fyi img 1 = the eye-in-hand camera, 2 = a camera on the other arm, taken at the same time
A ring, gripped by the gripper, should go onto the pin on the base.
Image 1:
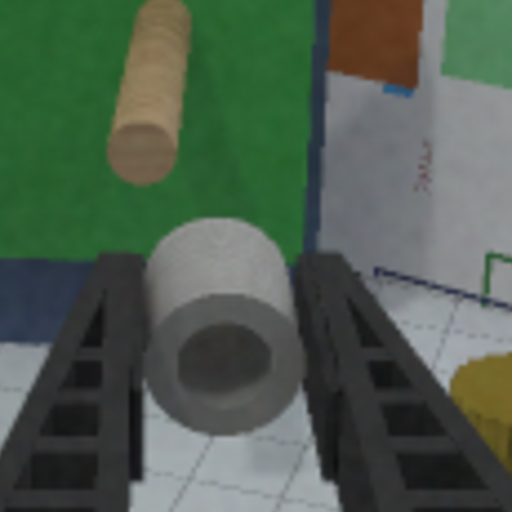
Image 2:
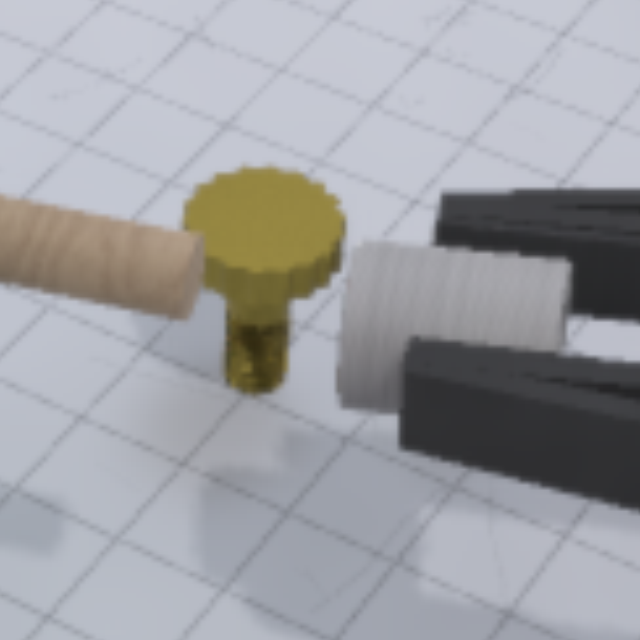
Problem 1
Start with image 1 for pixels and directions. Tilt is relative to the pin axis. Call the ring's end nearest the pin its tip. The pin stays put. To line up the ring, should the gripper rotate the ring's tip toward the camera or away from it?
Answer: Rotate the tip 4° toward the camera.
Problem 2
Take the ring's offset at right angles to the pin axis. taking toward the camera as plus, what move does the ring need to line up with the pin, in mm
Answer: +9.6 mm
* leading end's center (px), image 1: [215, 283]
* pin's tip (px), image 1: [141, 153]
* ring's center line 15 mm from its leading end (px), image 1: [222, 341]
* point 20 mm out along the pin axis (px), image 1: [130, 224]
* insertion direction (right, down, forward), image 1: [0.07, -0.45, 0.89]
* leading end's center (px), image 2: [350, 323]
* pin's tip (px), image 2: [193, 278]
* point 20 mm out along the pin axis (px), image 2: [398, 320]
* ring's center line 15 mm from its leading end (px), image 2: [501, 341]
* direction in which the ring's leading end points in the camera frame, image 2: [-0.97, -0.12, 0.20]
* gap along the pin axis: 13.8 mm
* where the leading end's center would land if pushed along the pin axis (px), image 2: [216, 296]
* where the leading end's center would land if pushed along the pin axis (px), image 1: [218, 232]
